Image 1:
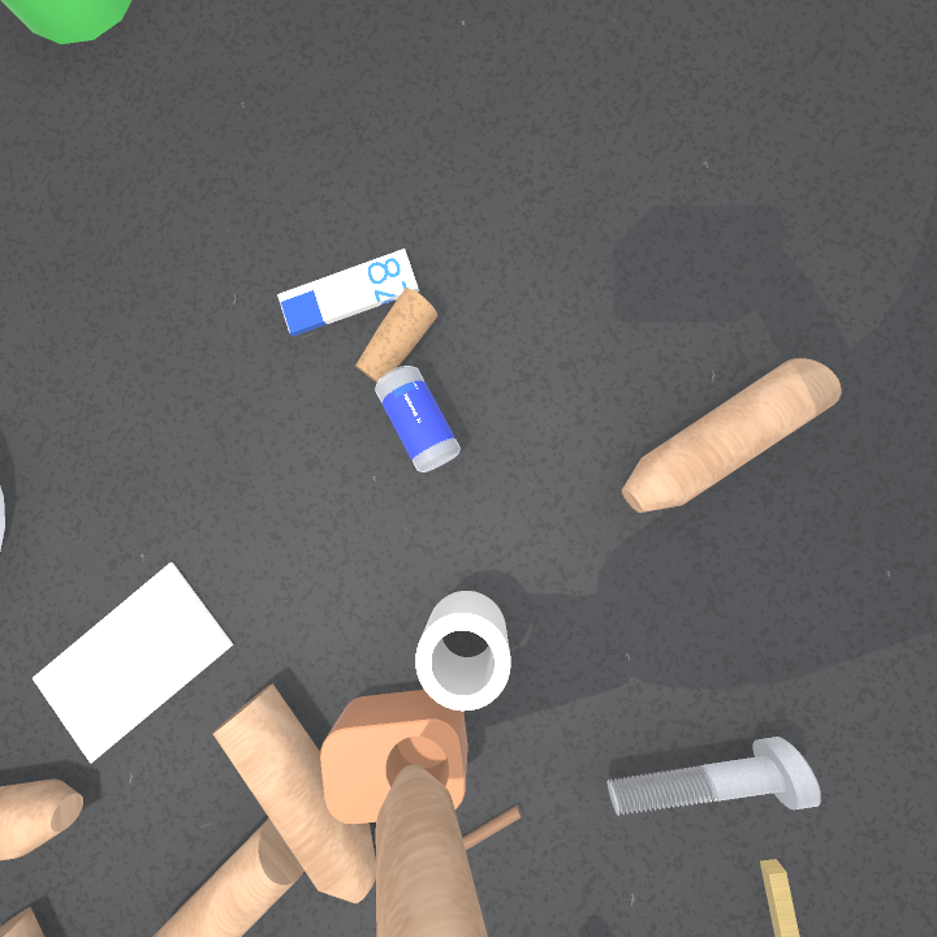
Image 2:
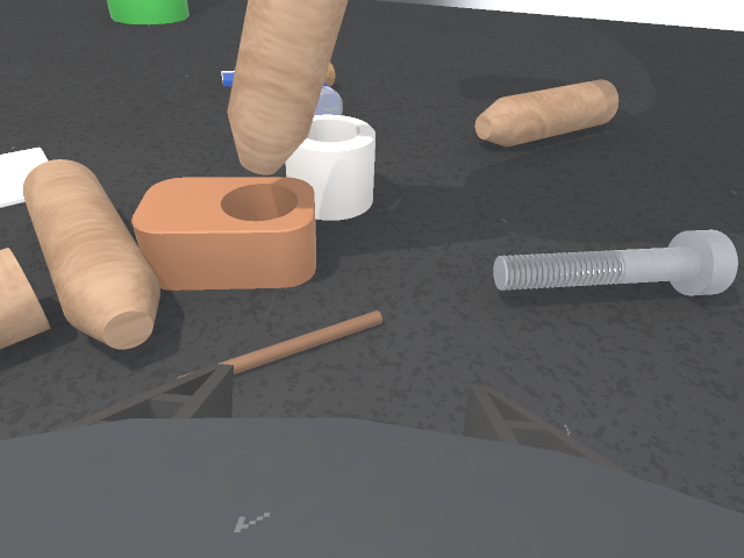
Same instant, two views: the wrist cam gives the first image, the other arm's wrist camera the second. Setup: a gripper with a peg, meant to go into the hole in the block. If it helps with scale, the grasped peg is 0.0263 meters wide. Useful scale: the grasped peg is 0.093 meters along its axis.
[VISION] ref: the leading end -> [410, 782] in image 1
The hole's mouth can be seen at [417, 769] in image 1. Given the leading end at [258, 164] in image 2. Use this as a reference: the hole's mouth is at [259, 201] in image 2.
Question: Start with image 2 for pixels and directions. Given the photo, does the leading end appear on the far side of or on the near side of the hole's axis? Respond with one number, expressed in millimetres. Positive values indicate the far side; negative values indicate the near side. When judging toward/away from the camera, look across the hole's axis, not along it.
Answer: 4.1
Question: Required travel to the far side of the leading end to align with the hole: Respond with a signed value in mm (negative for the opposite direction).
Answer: -4.1
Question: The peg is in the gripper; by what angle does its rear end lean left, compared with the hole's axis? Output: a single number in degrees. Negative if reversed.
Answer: -17.2
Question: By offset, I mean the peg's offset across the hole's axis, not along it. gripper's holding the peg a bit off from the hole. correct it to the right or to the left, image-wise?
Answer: to the left
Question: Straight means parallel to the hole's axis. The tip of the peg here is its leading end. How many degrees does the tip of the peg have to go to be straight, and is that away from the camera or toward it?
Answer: 4.2°, toward the camera
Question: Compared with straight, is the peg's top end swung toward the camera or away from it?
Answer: The top end is swung toward the camera.
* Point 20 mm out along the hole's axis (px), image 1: [406, 813]
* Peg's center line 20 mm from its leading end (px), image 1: [417, 830]
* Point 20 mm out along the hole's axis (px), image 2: [253, 146]
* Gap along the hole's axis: 11.8 mm
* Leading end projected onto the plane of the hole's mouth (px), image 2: [261, 195]
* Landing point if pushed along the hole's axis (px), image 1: [416, 758]
